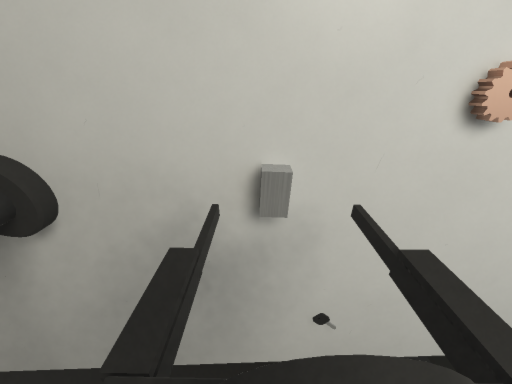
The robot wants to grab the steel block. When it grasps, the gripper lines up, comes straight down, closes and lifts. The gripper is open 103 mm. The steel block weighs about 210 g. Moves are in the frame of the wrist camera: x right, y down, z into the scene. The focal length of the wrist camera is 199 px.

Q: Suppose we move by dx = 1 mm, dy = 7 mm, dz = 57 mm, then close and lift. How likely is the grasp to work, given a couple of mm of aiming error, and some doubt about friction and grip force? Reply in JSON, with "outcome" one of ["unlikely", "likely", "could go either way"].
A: {"outcome": "could go either way"}

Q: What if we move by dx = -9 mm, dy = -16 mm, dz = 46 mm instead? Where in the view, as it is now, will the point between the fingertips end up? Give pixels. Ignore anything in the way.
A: (269, 190)

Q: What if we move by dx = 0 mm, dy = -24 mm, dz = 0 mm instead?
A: (285, 179)
